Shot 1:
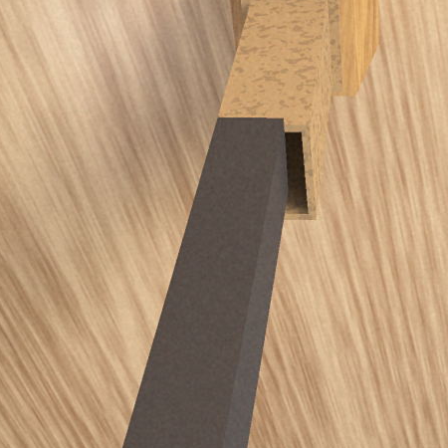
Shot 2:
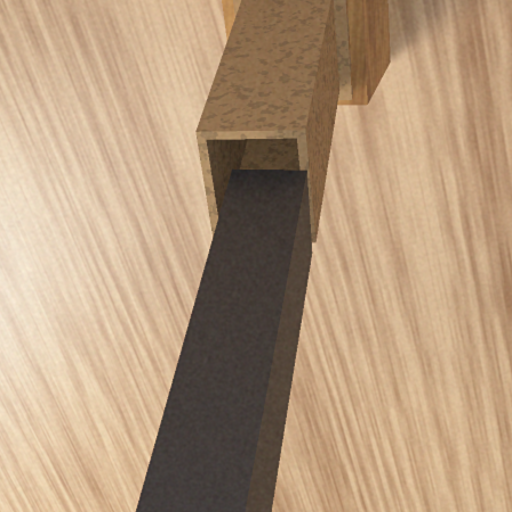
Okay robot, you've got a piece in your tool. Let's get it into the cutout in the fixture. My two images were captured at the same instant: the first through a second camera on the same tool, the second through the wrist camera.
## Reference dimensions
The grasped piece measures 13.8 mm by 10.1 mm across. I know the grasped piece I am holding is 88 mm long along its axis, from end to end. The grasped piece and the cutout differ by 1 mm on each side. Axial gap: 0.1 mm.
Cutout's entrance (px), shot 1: [267, 174]
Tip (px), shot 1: [253, 155]
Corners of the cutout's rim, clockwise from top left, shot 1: [223, 132], [301, 131], [308, 213], [235, 214]
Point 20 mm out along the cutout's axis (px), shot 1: [251, 255]
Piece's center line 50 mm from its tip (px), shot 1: [200, 398]
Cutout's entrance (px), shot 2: [257, 189]
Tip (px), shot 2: [273, 212]
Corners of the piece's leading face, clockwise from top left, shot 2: [232, 169], [307, 170], [312, 253], [241, 252]
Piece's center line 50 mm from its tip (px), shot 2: [213, 491]
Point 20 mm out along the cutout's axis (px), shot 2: [235, 279]
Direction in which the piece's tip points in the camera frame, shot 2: [0.06, -0.60, 0.80]
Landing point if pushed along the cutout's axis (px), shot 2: [273, 211]
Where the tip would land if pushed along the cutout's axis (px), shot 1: [253, 155]

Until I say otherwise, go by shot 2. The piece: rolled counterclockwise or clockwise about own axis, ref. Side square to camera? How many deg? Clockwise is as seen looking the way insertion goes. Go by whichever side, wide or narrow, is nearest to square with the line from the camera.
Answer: Counterclockwise, 14°

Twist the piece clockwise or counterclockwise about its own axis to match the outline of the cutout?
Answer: Counterclockwise

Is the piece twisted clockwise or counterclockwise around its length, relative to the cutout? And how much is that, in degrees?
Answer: Clockwise, 2°

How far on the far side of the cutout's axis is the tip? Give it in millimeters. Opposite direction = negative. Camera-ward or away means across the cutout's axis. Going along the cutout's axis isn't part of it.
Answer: 3.1

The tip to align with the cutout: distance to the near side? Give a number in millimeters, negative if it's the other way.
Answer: 3.1

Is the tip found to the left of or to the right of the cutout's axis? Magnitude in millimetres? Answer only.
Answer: Right, 2.7 mm

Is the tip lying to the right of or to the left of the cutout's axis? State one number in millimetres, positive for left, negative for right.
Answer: -2.7
